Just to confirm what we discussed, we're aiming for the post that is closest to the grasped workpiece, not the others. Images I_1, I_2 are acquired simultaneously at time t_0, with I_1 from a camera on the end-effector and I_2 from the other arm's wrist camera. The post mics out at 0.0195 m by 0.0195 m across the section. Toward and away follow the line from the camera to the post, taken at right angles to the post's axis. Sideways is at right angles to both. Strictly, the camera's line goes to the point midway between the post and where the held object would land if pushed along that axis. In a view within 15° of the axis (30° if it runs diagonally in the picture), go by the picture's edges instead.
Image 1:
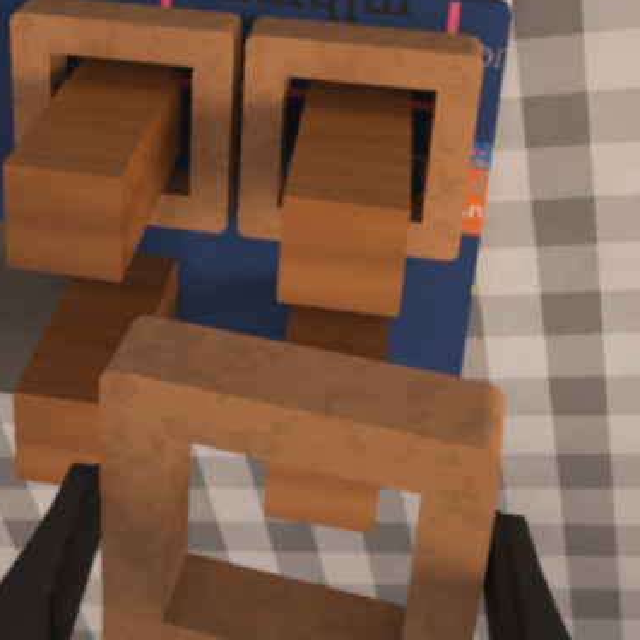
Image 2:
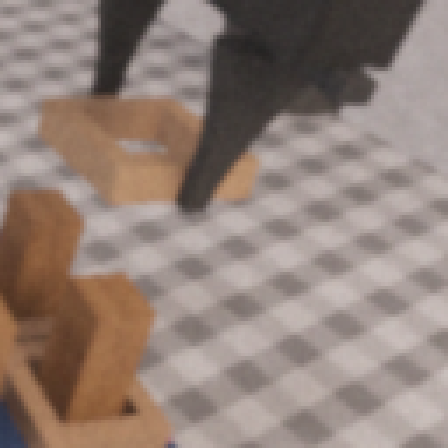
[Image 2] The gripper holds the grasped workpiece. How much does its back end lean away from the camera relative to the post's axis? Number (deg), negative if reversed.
+4

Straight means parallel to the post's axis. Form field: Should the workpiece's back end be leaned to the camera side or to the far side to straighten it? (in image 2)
The back end should be leaned 4° to the camera side.

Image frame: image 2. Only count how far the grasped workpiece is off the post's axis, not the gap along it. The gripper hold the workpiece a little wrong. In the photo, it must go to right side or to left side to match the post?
Right side

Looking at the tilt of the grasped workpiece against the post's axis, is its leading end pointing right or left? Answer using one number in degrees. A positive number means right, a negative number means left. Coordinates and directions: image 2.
+4

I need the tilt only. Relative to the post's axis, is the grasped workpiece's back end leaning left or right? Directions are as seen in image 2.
Left
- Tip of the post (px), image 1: (341, 257)
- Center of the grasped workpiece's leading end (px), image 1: (301, 492)
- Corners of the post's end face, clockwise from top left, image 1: (283, 195), (410, 210), (398, 317), (276, 301)
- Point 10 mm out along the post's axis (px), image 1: (337, 294)
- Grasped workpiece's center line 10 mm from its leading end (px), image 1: (283, 558)
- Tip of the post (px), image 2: (112, 294)
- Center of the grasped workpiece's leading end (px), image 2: (138, 163)
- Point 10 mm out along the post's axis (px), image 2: (122, 267)
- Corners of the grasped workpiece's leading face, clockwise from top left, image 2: (33, 131), (162, 129), (252, 198), (110, 206)
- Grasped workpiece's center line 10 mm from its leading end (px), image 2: (147, 130)
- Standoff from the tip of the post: 44 mm
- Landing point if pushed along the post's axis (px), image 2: (96, 292)
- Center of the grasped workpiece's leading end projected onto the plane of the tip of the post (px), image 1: (329, 282)

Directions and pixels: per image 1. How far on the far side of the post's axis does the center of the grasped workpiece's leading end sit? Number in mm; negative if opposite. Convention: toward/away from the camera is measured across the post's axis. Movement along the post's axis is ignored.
+5

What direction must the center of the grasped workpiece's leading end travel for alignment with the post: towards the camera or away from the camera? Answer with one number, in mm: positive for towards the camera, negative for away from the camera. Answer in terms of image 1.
+5
